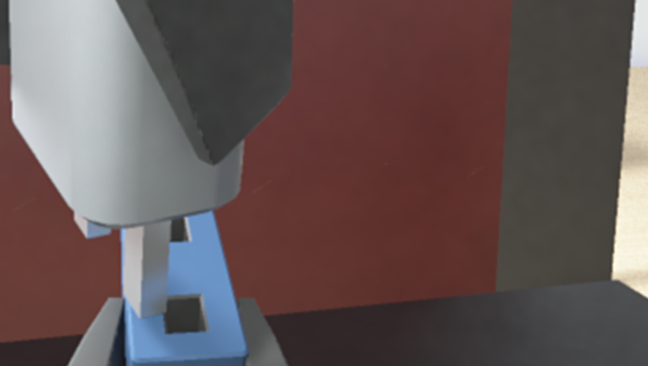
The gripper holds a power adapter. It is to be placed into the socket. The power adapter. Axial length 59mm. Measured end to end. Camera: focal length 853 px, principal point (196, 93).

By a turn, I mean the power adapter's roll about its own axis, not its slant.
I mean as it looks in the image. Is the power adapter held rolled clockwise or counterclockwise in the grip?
Clockwise
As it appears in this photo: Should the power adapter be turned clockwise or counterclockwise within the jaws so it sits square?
Counterclockwise
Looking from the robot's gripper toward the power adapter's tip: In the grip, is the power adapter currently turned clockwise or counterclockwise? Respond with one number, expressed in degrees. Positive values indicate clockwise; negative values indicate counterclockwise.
20
